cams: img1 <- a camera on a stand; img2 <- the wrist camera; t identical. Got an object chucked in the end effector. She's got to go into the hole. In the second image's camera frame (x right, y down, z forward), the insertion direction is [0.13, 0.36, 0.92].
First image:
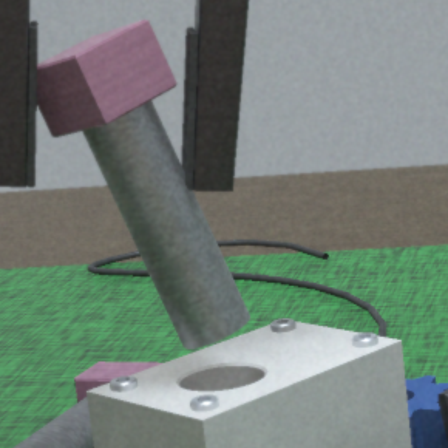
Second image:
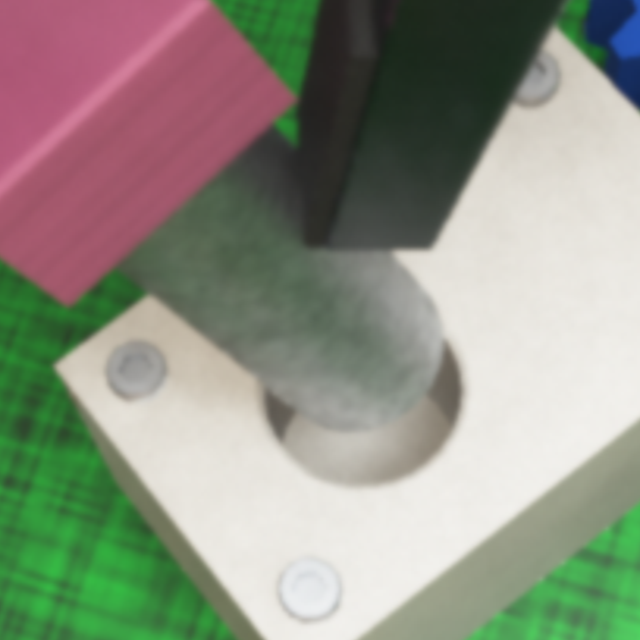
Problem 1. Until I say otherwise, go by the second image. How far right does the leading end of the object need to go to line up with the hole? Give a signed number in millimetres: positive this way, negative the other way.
-0.1
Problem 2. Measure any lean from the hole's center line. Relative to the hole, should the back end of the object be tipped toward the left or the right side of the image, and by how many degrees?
Toward the right side, 17 degrees
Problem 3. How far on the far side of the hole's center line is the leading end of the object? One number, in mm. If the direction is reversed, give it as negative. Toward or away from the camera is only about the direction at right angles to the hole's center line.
0.5
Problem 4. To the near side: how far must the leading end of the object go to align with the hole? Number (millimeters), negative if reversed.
0.5
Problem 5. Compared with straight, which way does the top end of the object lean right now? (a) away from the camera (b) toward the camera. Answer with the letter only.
a
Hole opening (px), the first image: (222, 376)
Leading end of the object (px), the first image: (216, 331)
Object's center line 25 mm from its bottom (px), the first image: (166, 222)
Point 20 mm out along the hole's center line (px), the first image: (211, 282)
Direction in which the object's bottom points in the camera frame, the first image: [0.39, 0.89, 0.23]
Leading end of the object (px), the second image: (358, 347)
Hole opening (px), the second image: (361, 386)
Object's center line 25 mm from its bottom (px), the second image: (247, 243)
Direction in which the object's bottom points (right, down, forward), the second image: [0.42, 0.35, 0.84]
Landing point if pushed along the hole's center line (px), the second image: (361, 381)
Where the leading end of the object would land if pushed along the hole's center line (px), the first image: (222, 375)
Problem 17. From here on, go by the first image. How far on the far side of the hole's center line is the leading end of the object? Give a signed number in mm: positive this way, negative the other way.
0.5
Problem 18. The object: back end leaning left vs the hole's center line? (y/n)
Yes
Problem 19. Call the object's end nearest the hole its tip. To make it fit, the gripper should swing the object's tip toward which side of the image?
Left
